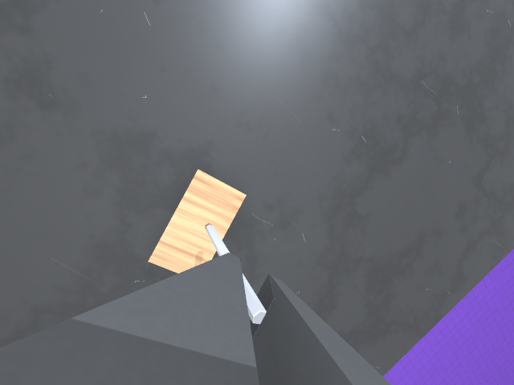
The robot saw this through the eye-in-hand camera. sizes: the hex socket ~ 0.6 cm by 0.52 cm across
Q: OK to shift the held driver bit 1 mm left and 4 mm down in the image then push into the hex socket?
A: No. Tilt the held driver bit's tail end 12.0° left and 6.0° up in the image, pivoting on its tip. Then make that move, and push it straight in.
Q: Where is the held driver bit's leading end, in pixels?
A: [209, 227]
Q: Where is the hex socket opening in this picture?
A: [208, 227]
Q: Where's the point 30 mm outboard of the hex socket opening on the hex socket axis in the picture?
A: [207, 240]
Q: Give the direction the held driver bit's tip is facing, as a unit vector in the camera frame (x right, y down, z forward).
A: [-0.40, -0.20, 0.89]
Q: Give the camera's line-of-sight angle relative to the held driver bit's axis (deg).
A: 23.8°
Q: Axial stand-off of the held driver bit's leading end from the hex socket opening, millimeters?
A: Unclear from this far: about 13 to 29 mm. A closer look would help.
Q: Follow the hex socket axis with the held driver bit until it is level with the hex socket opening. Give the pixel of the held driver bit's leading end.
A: [210, 221]
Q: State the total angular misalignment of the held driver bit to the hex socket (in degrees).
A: 13.5°
